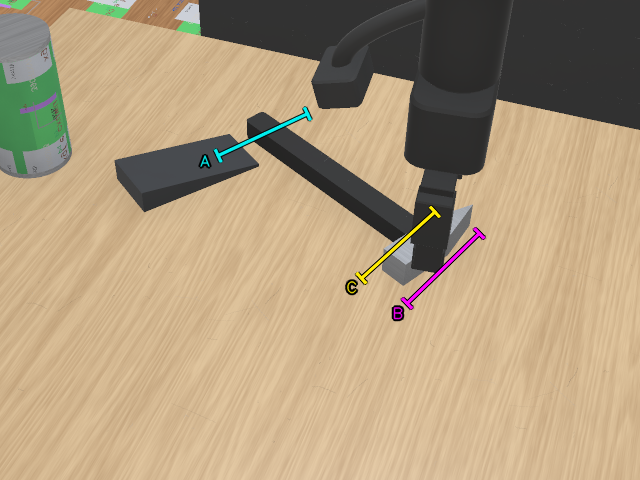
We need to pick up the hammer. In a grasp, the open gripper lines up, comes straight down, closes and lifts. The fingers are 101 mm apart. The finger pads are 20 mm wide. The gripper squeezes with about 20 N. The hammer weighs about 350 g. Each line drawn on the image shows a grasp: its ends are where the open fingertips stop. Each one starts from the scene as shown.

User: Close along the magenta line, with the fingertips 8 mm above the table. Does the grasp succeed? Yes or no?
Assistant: No

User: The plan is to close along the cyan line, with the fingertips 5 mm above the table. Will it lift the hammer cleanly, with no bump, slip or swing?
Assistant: No
